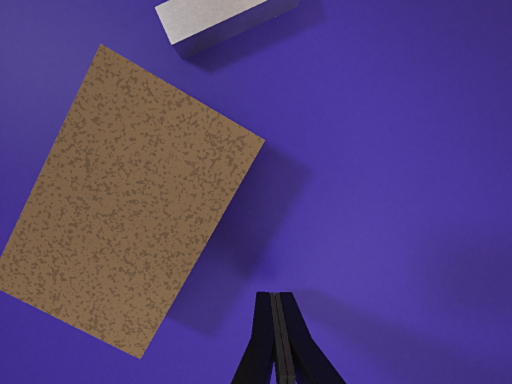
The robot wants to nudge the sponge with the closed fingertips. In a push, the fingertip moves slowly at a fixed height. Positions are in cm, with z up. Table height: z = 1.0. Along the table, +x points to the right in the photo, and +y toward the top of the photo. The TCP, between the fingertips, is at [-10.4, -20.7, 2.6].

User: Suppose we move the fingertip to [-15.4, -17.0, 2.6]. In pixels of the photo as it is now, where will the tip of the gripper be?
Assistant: [150, 217]

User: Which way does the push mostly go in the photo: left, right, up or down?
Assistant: left

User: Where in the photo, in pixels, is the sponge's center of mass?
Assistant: [139, 207]

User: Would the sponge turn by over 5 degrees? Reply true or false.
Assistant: false
